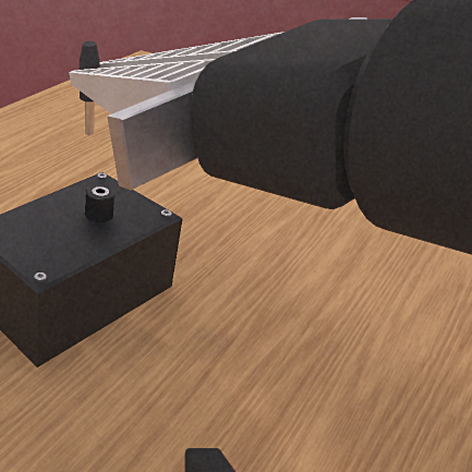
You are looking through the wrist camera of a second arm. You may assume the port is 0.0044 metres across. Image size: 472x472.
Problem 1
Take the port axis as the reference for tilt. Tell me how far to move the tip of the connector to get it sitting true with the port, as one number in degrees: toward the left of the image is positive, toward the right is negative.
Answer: 2.7°
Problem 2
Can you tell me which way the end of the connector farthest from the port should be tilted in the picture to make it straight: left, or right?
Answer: Right
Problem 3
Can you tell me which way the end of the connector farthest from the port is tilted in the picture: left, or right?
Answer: Left
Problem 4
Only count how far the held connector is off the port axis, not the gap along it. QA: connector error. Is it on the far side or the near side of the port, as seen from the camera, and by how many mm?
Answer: Far side, 3.3 mm
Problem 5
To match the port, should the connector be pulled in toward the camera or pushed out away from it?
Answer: Pulled in
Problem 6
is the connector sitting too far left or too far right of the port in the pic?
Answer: too far left
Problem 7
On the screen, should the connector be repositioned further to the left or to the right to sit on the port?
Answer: It should be repositioned further to the right.
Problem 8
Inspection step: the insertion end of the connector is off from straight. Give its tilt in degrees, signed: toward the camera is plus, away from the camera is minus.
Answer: -5.3°
